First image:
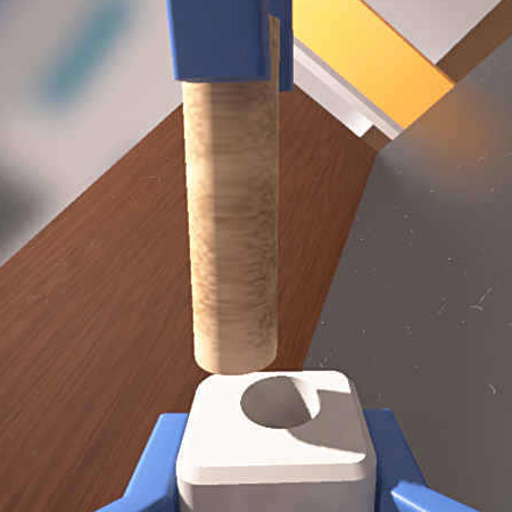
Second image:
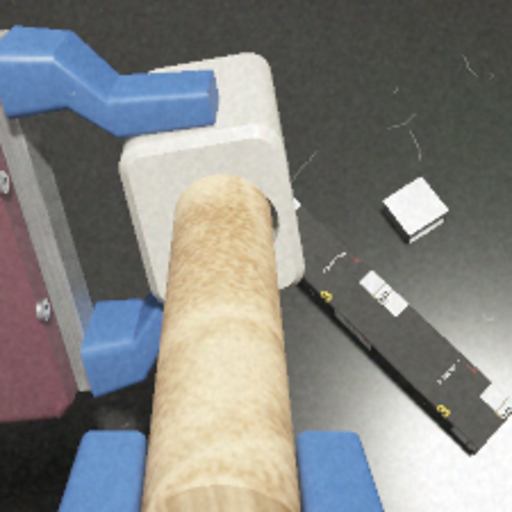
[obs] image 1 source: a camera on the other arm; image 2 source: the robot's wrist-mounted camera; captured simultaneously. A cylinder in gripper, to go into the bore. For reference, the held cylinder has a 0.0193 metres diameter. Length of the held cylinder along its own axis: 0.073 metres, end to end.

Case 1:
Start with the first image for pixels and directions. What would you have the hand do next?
Move the cylinder 10.5 mm right. Then slide it straight in.
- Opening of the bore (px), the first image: [280, 399]
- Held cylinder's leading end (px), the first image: [236, 351]
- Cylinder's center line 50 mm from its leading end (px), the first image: [232, 139]
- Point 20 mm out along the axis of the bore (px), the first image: [279, 327]
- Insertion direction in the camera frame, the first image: [0.01, 0.97, 0.24]
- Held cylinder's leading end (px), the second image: [222, 217]
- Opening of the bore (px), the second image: [233, 225]
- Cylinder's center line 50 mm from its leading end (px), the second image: [221, 402]
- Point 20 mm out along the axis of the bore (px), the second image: [234, 278]
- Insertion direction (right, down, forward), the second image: [0.01, -0.36, 0.93]
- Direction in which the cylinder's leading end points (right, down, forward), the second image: [0.01, -0.38, 0.93]
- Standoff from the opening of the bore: 14.0 mm
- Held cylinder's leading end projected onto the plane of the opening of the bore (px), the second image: [222, 184]
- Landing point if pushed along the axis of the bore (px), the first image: [238, 401]
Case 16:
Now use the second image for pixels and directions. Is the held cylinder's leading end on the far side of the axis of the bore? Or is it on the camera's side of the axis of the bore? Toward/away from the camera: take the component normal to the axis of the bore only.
Camera's side
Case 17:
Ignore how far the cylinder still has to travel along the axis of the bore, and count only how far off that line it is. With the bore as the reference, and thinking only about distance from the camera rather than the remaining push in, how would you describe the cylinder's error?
Closer to the camera than the target
